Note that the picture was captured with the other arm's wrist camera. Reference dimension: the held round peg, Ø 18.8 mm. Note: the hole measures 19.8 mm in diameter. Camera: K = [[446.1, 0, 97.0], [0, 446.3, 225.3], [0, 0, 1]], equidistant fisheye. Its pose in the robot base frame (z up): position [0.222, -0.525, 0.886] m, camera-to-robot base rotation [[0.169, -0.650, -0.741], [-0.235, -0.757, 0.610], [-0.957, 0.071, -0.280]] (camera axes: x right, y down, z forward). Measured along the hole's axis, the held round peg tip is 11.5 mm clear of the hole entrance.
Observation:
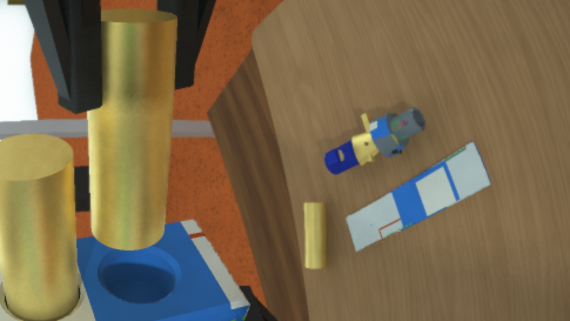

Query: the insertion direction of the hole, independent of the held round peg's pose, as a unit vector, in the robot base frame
[-0.97, -0.20, -0.12]

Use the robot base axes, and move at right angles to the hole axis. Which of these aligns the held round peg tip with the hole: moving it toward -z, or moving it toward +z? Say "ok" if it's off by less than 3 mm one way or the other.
ok

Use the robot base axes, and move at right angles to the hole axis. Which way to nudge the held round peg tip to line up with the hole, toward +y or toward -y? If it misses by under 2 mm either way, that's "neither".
-y

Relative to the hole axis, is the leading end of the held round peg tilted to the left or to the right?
right

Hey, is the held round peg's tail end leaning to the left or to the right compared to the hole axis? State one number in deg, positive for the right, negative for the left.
-2

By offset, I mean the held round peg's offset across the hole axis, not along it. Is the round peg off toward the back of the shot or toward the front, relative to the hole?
Toward the back

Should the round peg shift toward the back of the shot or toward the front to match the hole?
Toward the front

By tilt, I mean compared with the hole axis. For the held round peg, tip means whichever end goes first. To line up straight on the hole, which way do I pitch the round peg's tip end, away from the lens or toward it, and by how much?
Away from the lens, 3°

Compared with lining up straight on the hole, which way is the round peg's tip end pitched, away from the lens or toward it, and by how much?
Toward the lens, 3°

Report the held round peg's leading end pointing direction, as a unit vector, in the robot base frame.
[-0.96, -0.26, -0.13]
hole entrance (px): (139,272)
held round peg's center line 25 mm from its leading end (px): (129,138)
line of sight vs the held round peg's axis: 54°
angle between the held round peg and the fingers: 0°
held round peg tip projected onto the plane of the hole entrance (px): (126,259)
